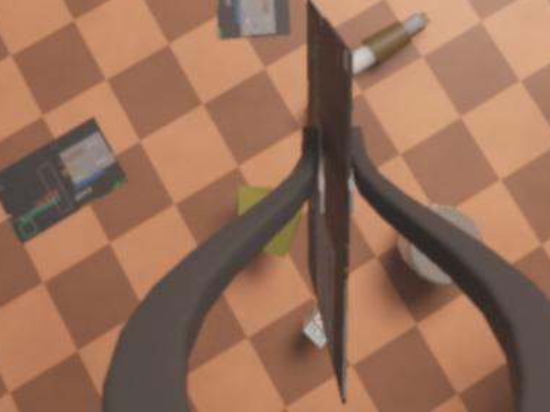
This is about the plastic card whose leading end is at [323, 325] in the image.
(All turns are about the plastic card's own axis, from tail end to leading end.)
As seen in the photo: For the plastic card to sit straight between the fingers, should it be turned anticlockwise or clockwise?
Clockwise
